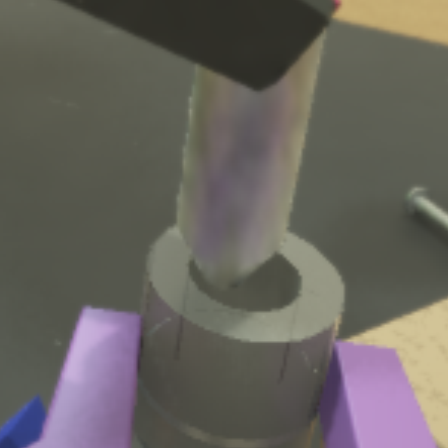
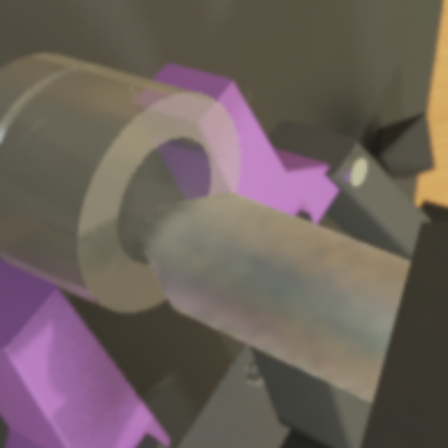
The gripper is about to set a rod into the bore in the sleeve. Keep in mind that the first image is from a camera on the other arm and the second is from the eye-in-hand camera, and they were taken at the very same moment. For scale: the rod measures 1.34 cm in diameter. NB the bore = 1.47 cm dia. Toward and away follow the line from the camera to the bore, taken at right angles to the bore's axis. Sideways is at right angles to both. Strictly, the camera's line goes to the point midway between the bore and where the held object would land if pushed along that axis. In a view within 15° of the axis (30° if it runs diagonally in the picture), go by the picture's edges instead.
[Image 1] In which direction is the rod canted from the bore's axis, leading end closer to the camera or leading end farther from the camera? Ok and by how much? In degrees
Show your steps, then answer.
Leading end at (222, 275)
20 mm back along its center line: (243, 143)
If it were straight, that would be at (245, 138)
The difference has a component of 5.4 px closer to the camera
At about 3.94 px/mm, that's 5.4 / 3.94 = 1.4 mm
Its rear end leans asin(1.4 / 20) = 4° that way, so its leading end points farther from the camera
Answer: 4° farther
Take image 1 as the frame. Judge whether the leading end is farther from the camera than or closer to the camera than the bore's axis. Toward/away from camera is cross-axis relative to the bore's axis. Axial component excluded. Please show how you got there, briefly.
Image 1: leading end at (222, 275), bore at (244, 273)
Image 2: leading end at (156, 228), bore at (167, 199)
Let g be the gap along the axis, d the offset away from image 1's camera, and s the offset to the right in image 1
s ≈ -2.7 mm
In image 1 it looks -0.8 mm out along the axis: 0.81 g + 0.59 d + 0.01 s = -0.8
In image 2 it looks 0.2 mm out along the axis: 0.77 g - 0.53 d + 0.36 s = 0.2
Solving: g = 0.3 mm, d = -1.7 mm
Answer: Closer
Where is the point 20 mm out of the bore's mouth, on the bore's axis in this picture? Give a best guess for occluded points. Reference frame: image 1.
(269, 138)
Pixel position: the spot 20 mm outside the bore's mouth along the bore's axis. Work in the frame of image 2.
(304, 247)
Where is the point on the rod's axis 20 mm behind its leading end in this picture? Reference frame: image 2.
(296, 288)
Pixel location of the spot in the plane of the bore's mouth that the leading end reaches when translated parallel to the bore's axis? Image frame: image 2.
(154, 227)
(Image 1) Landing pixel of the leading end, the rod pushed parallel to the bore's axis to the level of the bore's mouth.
(222, 277)
